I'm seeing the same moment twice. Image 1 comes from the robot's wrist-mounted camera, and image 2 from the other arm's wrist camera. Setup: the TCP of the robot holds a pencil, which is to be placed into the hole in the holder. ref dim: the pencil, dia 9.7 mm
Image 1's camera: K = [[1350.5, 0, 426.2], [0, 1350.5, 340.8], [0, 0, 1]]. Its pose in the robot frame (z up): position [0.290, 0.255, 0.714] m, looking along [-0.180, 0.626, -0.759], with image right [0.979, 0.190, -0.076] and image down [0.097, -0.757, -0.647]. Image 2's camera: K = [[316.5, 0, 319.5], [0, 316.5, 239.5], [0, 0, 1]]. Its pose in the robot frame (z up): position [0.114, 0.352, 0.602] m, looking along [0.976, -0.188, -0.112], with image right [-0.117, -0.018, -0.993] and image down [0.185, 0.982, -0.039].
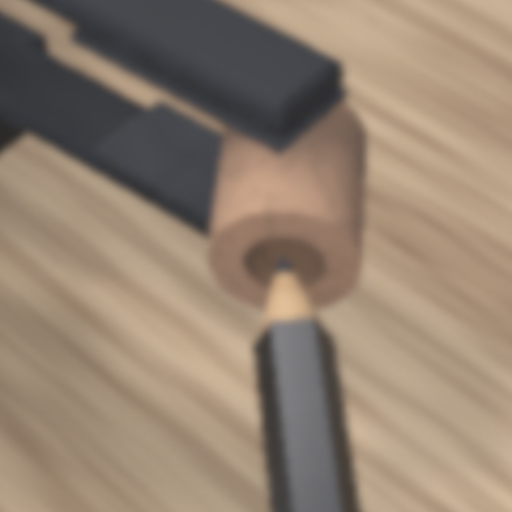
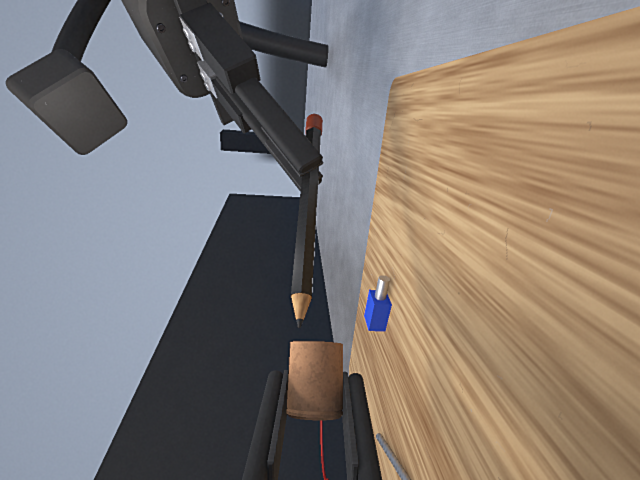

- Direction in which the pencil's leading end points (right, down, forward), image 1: [-0.16, -0.78, 0.60]
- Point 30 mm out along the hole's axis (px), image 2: [319, 267]
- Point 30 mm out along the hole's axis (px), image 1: [268, 457]
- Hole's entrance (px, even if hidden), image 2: [316, 343]
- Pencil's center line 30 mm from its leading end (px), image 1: [309, 465]
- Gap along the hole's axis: 6 mm
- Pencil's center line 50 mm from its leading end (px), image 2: [307, 221]
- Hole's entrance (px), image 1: [285, 264]
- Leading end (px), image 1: [282, 260]
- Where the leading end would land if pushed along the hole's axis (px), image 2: [298, 342]
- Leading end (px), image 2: [299, 327]

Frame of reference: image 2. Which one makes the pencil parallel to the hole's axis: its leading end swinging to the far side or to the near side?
Far side

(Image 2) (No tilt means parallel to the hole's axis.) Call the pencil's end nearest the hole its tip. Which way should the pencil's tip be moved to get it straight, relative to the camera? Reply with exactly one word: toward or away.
away
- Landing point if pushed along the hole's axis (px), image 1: [285, 227]
